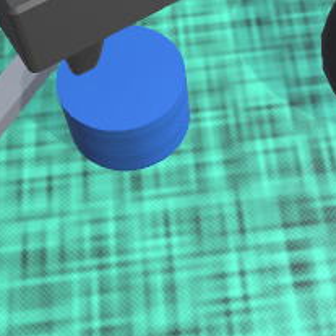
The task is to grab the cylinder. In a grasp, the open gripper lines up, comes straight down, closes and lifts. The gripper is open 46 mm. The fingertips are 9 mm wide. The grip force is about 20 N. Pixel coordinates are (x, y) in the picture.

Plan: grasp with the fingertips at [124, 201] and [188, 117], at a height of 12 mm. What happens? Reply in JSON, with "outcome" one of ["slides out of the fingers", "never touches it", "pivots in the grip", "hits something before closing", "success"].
{"outcome": "hits something before closing"}
